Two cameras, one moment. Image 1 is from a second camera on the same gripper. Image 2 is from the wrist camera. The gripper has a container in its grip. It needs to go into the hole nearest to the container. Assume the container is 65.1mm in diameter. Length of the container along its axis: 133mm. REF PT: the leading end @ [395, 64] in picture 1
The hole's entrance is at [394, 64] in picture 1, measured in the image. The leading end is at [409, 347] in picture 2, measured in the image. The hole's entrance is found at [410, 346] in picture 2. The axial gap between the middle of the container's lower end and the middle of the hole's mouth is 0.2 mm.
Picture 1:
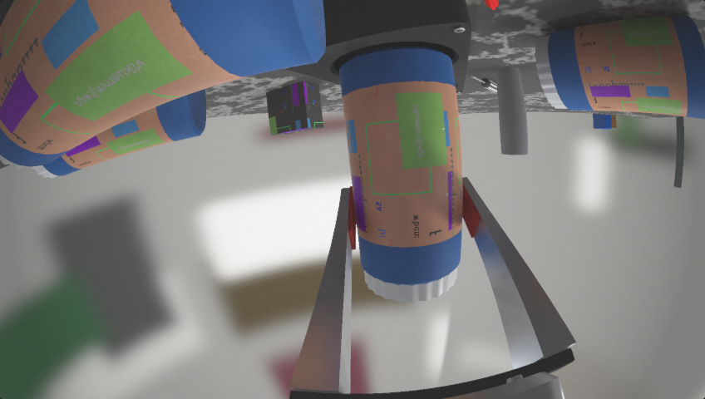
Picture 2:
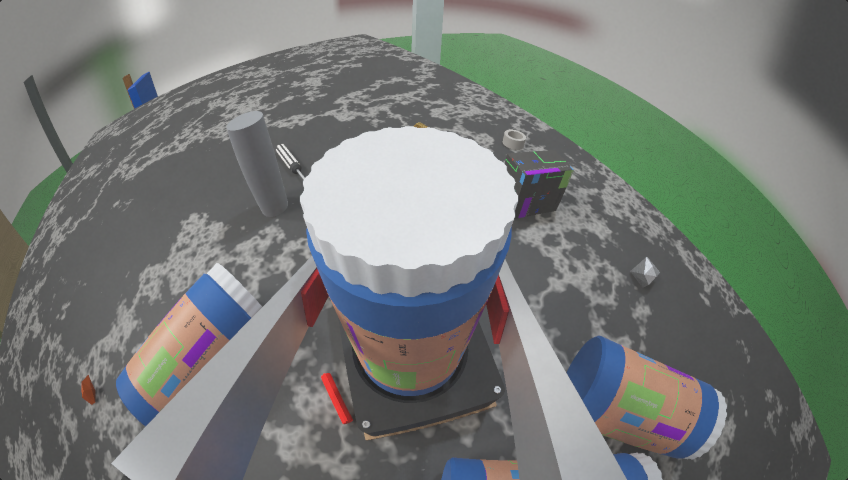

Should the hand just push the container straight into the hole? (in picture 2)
Yes. It's lined up and straight, so push it straight in.
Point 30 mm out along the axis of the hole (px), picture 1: [400, 113]
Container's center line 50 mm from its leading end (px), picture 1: [404, 147]
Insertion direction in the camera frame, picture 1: [-0.11, -0.97, -0.24]
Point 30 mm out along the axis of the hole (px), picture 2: [410, 327]
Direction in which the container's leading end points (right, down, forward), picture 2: [-0.04, 0.65, 0.76]
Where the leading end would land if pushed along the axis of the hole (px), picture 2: [409, 347]
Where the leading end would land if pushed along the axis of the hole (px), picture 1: [394, 63]
